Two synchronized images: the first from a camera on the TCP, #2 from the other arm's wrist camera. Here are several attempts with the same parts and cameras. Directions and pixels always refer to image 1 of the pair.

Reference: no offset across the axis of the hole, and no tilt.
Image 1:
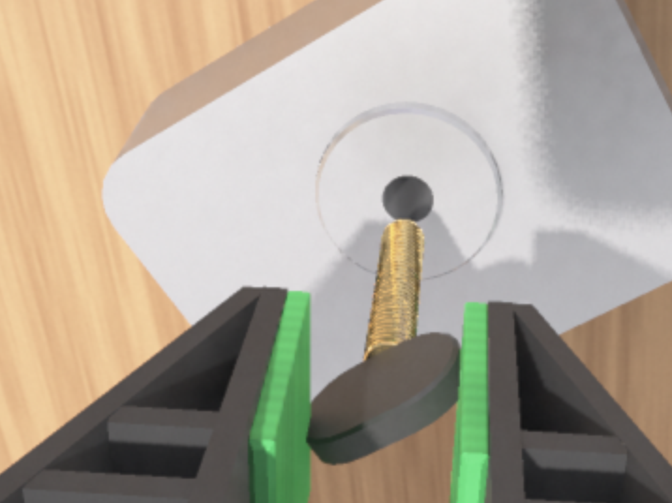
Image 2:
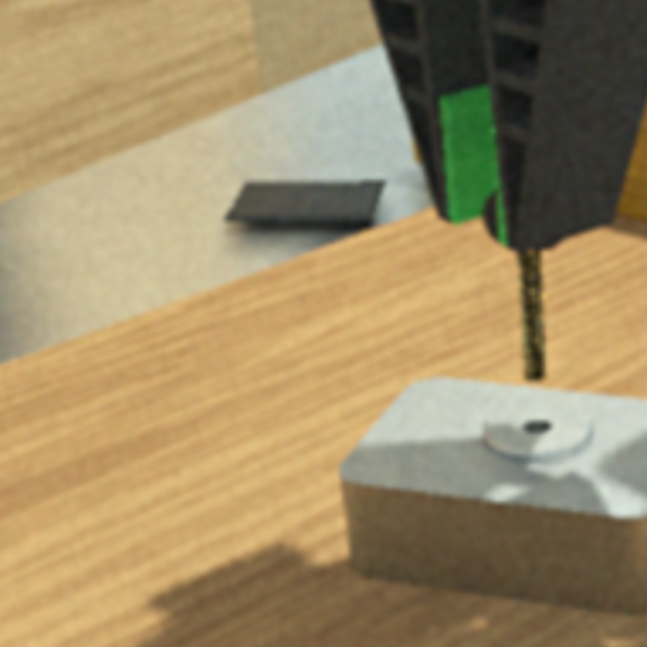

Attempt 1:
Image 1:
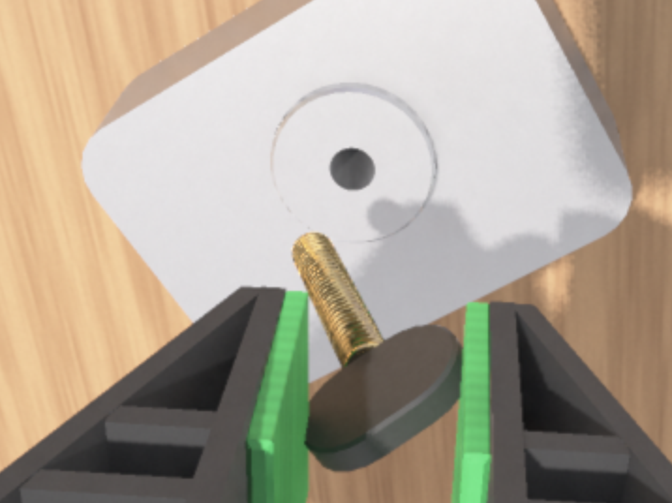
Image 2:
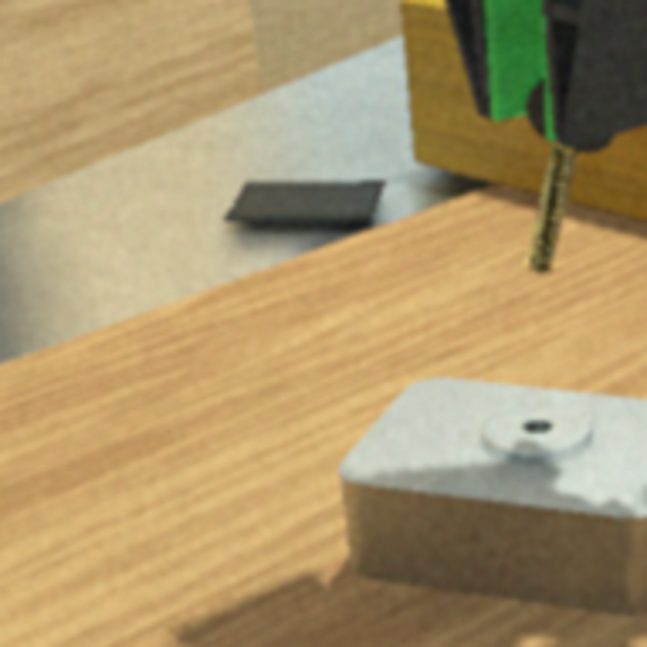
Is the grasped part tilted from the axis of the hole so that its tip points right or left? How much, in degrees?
left, 17°
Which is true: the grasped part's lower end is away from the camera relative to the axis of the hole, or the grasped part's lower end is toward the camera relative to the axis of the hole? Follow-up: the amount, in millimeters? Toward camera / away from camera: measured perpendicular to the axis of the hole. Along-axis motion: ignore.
toward, 2.5 mm
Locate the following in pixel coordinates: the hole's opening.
(352, 169)
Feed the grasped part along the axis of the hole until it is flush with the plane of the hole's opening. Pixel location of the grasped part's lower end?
(339, 143)
